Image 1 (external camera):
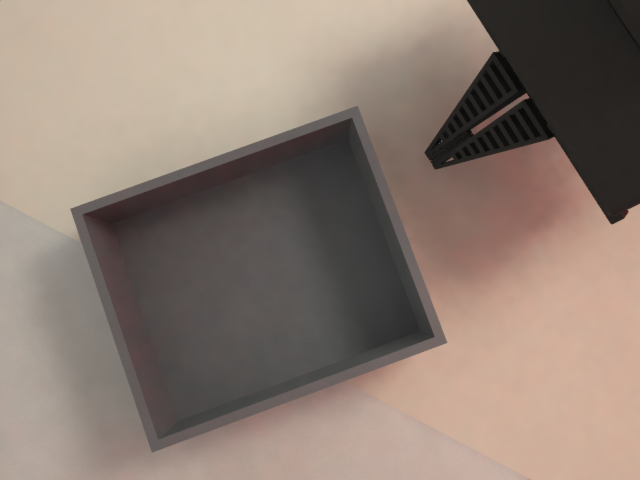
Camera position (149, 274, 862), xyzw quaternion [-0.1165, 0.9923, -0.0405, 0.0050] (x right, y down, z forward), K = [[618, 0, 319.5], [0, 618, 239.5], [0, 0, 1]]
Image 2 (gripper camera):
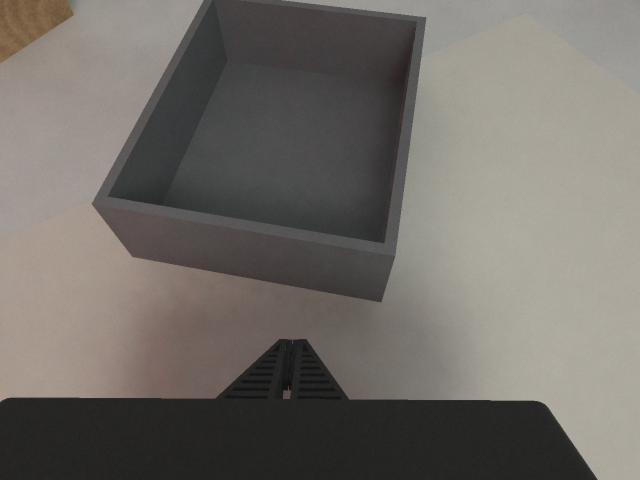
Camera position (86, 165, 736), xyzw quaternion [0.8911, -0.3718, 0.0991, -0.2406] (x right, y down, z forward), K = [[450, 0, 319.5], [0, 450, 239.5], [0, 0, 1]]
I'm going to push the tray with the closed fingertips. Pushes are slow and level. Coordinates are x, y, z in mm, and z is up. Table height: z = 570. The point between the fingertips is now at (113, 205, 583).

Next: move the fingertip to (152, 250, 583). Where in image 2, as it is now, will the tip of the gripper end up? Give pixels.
(285, 201)

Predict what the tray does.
It slides along with almost no turn.

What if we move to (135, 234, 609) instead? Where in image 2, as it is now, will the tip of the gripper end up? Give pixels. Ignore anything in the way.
(277, 215)
